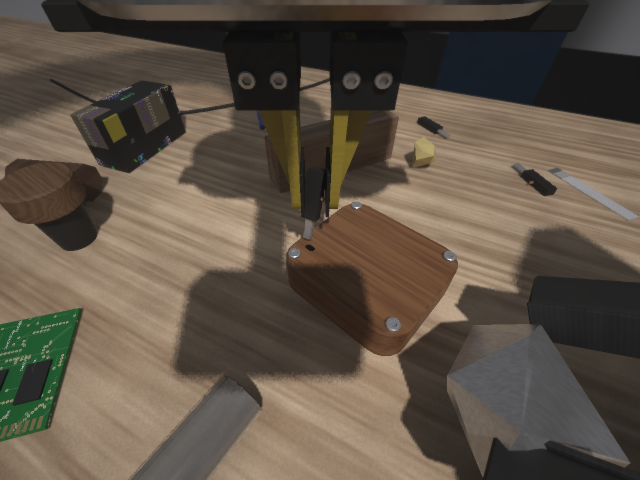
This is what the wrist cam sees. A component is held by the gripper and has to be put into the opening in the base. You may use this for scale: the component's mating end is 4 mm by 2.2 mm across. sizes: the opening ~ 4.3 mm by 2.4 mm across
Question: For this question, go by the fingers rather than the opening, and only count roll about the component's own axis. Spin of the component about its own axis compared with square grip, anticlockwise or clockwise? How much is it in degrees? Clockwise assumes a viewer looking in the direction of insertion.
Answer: Unclear from this view: probably between 29° clockwise and 5° anticlockwise. I'd look again from closer, or from another side.

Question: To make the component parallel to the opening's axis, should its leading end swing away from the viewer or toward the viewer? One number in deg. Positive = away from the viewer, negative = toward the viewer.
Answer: +15

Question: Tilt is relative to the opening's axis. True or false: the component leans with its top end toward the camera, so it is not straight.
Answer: False

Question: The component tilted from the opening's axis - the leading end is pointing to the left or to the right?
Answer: left

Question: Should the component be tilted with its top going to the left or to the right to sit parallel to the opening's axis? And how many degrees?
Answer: 9° left

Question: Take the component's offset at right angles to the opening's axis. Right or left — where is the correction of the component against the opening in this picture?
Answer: Right

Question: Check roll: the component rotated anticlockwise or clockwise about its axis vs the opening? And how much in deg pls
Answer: Can't tell exactly from this view: probably between 9° clockwise and 25° anticlockwise. A closer look or another angle would help.

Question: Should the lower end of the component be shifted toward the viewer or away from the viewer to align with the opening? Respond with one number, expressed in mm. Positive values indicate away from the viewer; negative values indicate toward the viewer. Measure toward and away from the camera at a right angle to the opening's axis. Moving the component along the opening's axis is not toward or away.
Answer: -4
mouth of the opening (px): (310, 247)
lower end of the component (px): (307, 237)
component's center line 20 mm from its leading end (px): (314, 194)
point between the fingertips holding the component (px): (315, 202)
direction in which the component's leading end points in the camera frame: [-0.15, 0.85, 0.50]
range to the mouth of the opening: 13.4 cm
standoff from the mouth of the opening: 2 mm
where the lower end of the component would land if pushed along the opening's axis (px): (307, 241)
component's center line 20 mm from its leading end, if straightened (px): (306, 201)
